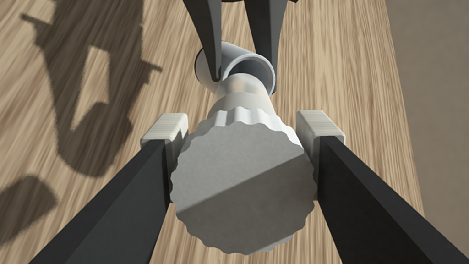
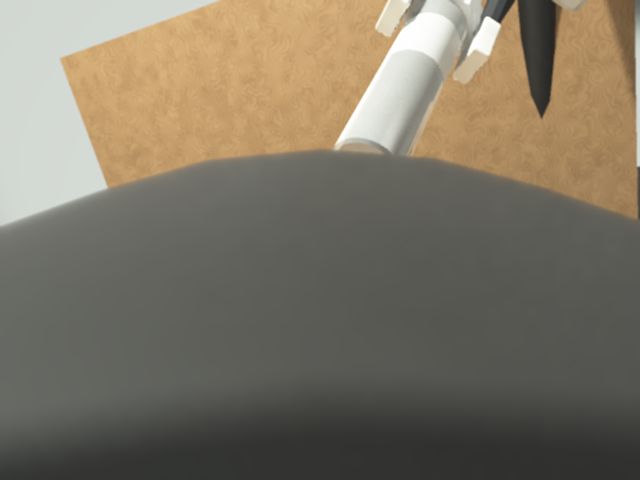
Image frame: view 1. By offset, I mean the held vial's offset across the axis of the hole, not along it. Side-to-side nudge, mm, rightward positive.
15.9 mm
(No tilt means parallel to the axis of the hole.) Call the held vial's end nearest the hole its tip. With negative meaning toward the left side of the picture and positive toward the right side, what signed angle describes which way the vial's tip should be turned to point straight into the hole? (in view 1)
-24°
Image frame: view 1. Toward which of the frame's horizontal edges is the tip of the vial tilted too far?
Toward the bottom edge
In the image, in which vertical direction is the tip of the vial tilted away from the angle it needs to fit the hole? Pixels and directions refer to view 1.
Down
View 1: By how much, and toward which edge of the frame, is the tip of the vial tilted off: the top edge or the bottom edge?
6° toward the bottom edge
